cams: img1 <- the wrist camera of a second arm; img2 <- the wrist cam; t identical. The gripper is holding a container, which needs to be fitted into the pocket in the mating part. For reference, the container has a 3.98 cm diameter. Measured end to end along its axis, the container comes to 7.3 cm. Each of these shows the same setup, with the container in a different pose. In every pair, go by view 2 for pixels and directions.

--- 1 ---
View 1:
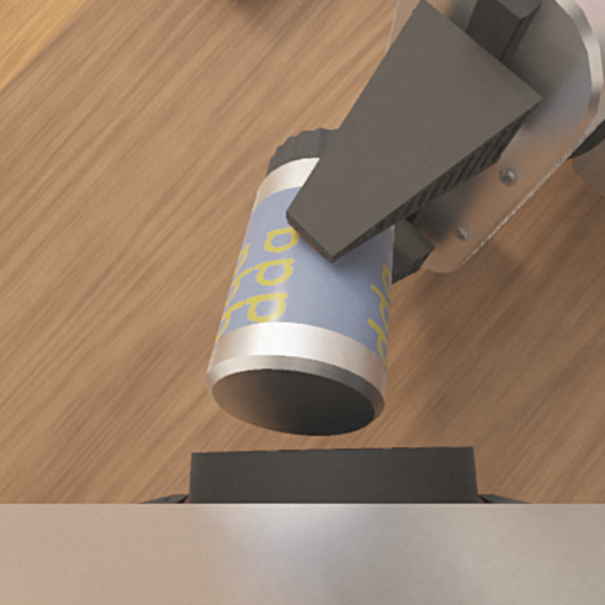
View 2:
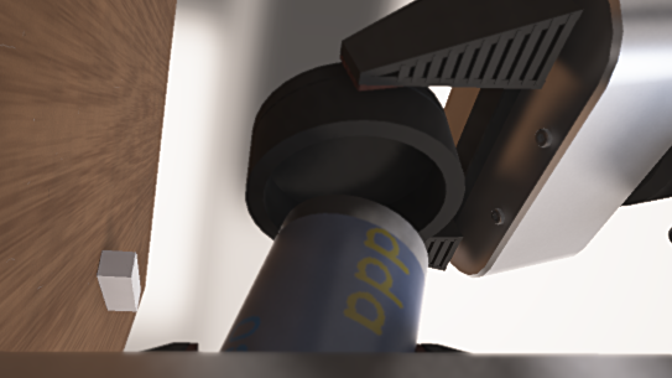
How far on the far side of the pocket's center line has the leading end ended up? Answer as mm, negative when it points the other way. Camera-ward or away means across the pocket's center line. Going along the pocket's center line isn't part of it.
8.3
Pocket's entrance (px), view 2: (354,201)
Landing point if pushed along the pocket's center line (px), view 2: (351,220)

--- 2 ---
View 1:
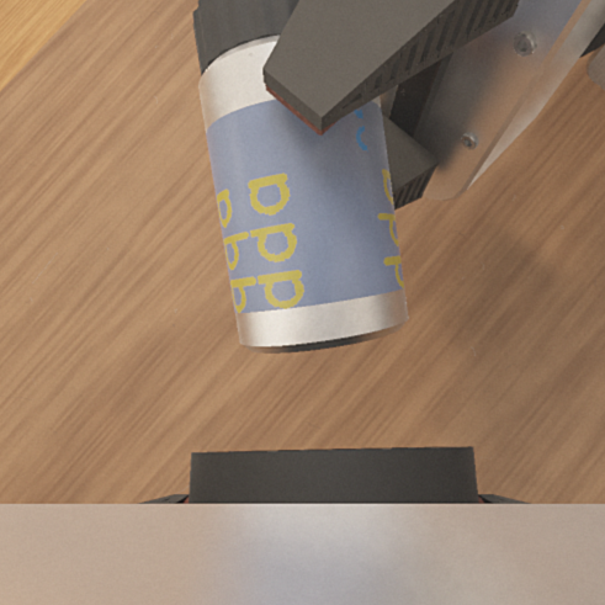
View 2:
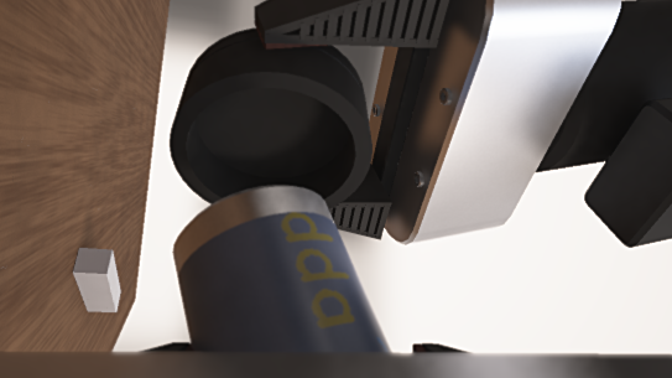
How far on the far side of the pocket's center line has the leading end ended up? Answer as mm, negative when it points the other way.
1.2
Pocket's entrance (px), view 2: (271,156)
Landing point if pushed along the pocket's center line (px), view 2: (258,158)

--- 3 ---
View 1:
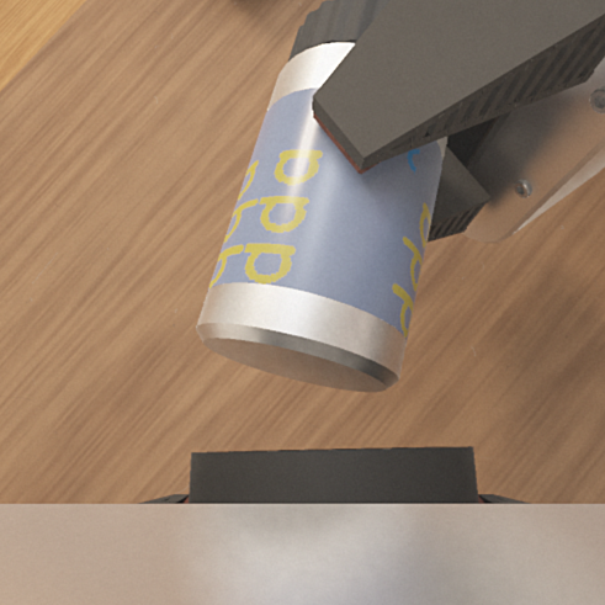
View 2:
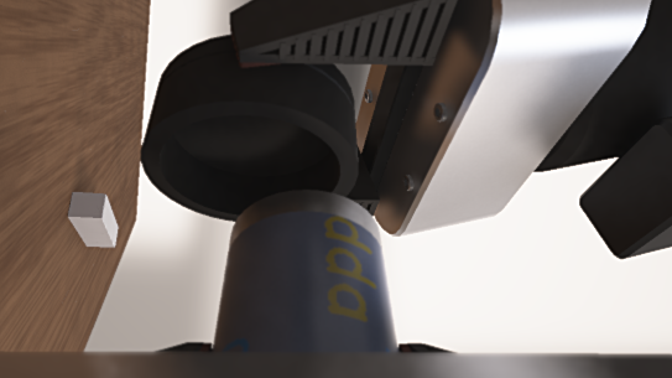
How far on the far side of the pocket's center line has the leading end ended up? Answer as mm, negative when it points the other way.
7.2
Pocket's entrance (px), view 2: (251,173)
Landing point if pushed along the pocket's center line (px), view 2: (306,189)

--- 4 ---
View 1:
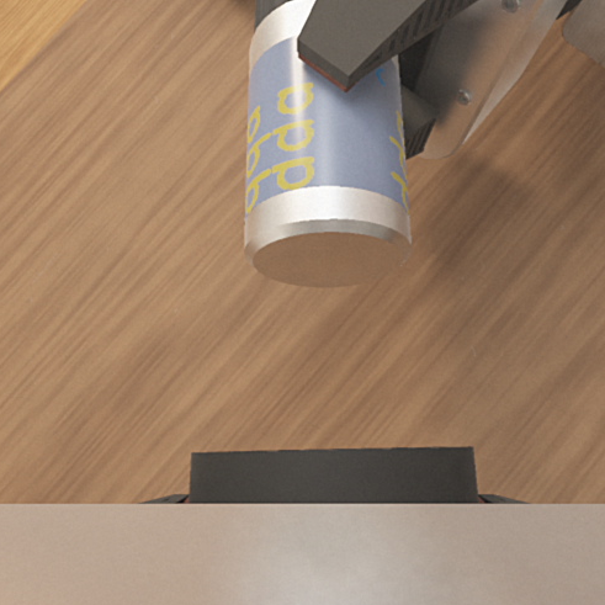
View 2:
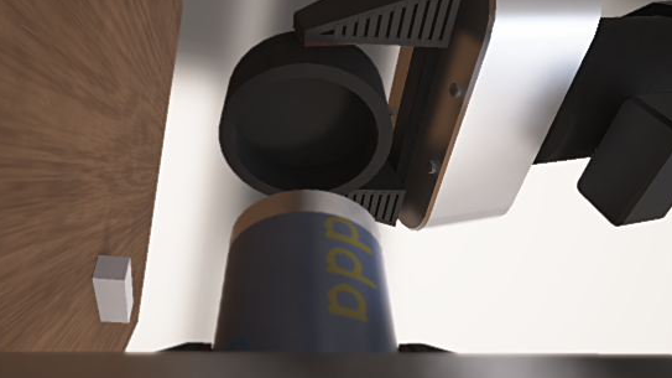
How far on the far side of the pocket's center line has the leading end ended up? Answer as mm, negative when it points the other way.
0.0
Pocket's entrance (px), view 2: (305,140)
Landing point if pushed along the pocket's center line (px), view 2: (305,140)

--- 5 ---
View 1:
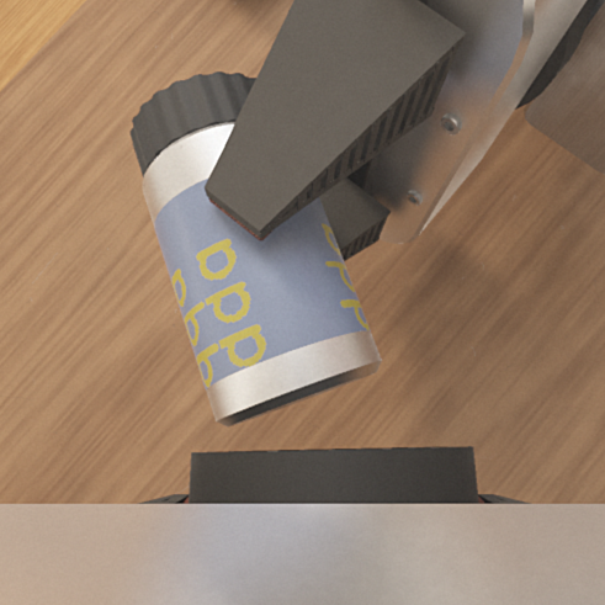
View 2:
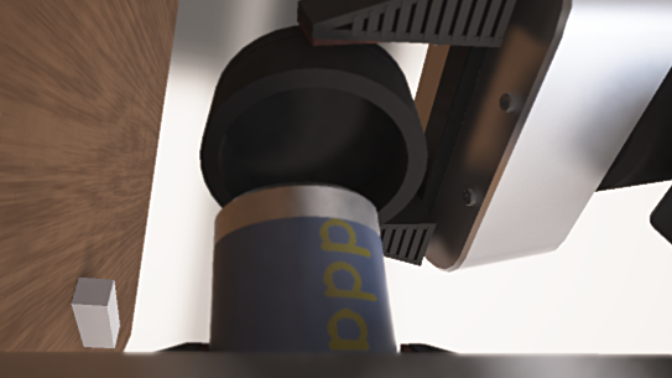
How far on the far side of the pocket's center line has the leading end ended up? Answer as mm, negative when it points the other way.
6.0
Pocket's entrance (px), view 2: (313,168)
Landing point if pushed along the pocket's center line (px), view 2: (296,185)
